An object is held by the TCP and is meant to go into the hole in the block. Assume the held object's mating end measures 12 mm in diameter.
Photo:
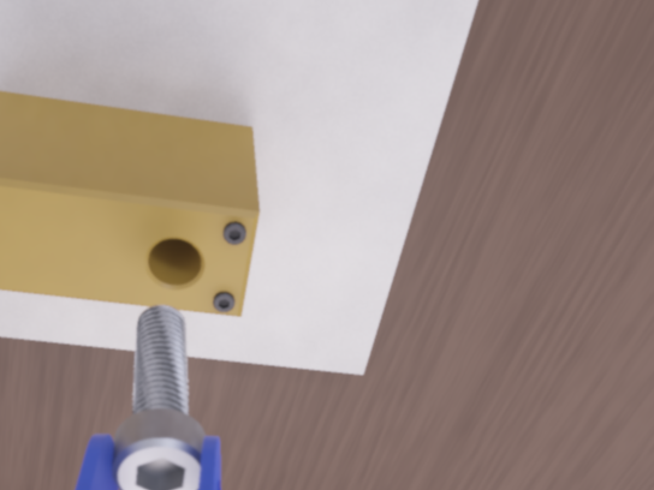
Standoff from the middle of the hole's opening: 18.0 mm
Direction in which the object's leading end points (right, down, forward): [-0.08, -0.68, 0.73]
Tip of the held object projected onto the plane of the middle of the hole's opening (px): (165, 284)

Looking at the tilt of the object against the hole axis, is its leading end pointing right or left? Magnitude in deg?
Left, 2.8°

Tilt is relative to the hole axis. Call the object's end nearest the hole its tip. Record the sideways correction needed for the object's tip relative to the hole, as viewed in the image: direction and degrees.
Right, 2.8°
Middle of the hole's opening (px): (174, 264)
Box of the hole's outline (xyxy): [147, 239, 201, 287]
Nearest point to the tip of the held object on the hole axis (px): (171, 303)
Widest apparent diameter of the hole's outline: 54 px
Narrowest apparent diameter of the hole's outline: 47 px
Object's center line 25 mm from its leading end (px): (160, 392)
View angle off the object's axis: 35.8°
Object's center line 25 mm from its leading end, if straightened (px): (155, 389)
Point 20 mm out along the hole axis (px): (171, 307)

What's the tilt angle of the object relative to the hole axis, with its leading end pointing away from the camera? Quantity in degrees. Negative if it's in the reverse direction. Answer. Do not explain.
-1.4

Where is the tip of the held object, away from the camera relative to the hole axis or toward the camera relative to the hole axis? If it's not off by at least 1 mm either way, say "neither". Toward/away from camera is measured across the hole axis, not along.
Away

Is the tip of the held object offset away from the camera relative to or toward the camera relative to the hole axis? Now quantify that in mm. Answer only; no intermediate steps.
Away, 6.2 mm

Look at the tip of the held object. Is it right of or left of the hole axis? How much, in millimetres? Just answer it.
Left, 2.0 mm
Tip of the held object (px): (161, 324)
